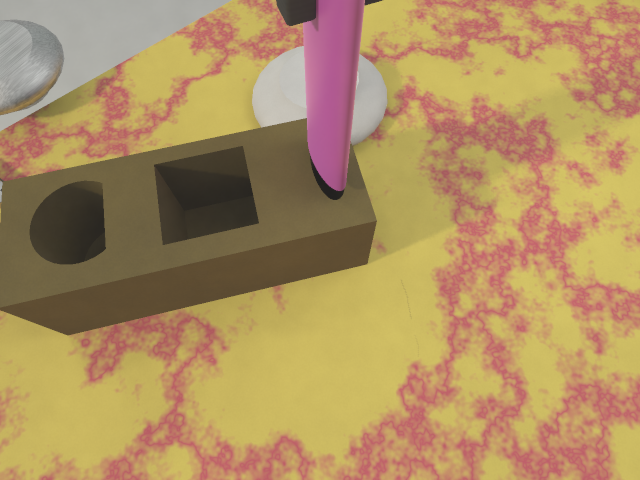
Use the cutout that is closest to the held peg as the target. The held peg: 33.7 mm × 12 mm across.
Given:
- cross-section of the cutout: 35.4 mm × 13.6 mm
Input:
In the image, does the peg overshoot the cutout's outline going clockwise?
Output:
No.
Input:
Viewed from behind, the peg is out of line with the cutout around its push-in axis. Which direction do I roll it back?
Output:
Clockwise
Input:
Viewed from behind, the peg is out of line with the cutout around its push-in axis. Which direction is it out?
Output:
Counterclockwise
